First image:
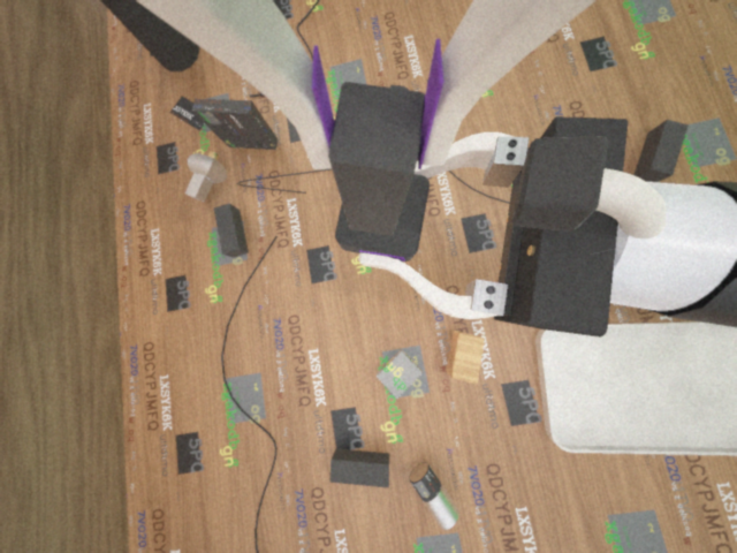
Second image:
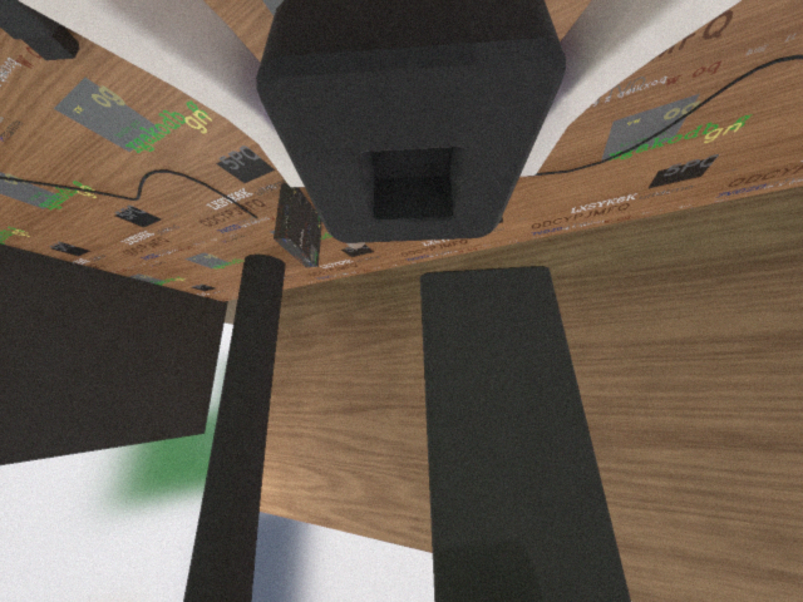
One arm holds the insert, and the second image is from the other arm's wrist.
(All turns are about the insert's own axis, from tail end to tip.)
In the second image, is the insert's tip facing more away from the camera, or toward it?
away

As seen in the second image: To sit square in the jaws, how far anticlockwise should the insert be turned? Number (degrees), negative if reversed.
+9.5

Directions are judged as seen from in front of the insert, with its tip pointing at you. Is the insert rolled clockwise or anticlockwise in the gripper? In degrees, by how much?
anticlockwise, 9.5 degrees

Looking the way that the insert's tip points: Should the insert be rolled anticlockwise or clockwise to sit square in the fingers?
anticlockwise

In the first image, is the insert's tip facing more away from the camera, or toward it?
away
